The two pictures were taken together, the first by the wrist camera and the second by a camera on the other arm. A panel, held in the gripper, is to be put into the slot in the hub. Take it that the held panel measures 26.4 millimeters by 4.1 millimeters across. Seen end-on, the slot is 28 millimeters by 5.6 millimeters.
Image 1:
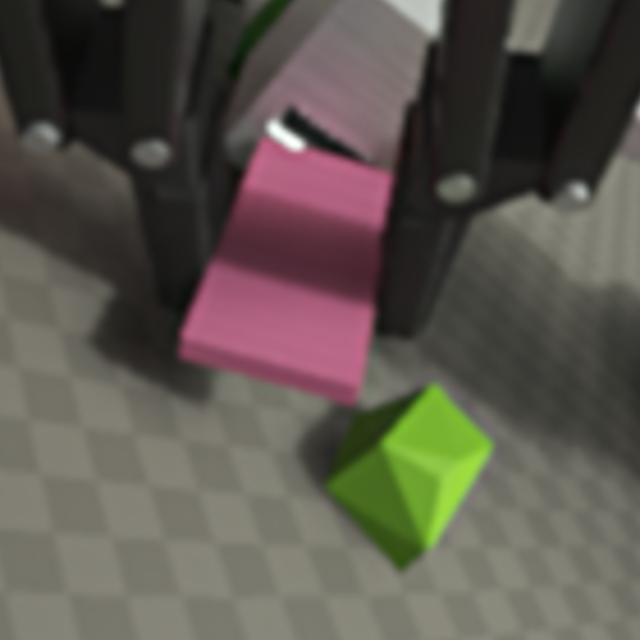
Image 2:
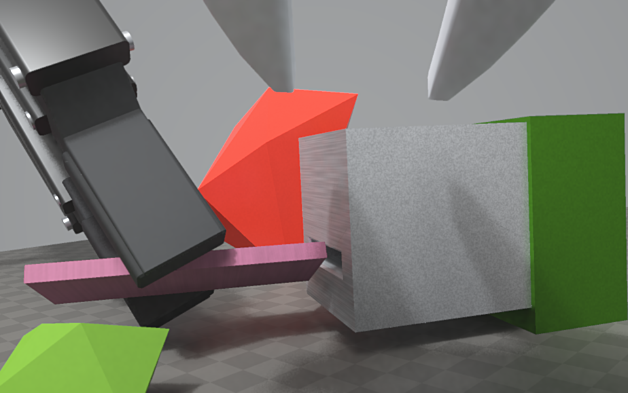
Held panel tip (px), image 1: [325, 163]
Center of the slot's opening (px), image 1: [338, 158]
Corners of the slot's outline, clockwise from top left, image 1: [290, 107], [401, 188], [384, 206], [273, 127]
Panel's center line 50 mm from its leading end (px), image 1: [287, 303]
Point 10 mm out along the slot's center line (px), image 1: [335, 183]
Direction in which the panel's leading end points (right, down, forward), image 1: [0.12, -0.47, 0.87]
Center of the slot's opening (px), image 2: [324, 256]
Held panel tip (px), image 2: [316, 262]
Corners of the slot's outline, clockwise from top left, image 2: [309, 239], [340, 253], [341, 276], [310, 258]
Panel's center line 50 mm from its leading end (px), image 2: [118, 279]
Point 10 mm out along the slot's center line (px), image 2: [286, 259]
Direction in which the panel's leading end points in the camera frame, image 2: [0.98, -0.06, 0.21]
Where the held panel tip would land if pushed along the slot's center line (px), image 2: [322, 262]
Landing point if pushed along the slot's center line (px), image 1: [326, 159]
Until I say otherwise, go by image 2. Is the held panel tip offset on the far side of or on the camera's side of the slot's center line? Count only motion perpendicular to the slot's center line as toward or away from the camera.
Far side
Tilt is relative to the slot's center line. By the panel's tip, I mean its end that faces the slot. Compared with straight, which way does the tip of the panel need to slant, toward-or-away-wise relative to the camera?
Away from the camera
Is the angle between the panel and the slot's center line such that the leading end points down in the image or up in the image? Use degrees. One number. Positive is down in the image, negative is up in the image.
1
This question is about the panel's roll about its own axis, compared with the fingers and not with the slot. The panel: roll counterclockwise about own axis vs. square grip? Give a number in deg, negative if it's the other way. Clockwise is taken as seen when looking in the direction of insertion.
-8
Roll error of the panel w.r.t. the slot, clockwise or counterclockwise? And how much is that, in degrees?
Counterclockwise, 24 degrees
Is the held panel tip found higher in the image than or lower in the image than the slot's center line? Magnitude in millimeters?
Lower, 1.5 mm
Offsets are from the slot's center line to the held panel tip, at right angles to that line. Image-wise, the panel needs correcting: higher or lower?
Higher
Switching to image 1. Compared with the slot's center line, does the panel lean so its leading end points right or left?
Right
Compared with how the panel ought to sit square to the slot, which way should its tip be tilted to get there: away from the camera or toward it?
Toward it
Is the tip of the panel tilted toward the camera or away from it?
away
